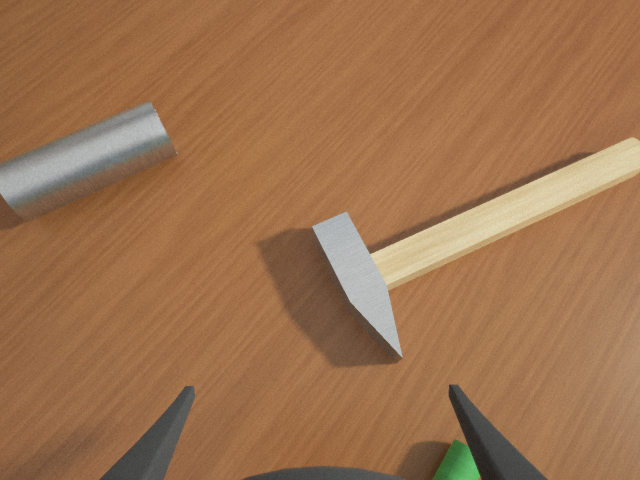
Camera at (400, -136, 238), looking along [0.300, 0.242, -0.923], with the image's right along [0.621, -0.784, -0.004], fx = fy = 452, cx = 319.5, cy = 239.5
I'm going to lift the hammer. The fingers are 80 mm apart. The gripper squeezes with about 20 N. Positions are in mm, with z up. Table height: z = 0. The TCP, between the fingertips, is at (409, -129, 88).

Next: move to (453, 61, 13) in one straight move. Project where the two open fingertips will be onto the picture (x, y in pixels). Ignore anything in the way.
(50, 133) and (184, 132)

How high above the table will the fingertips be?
13 mm

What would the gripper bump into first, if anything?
The steel rod
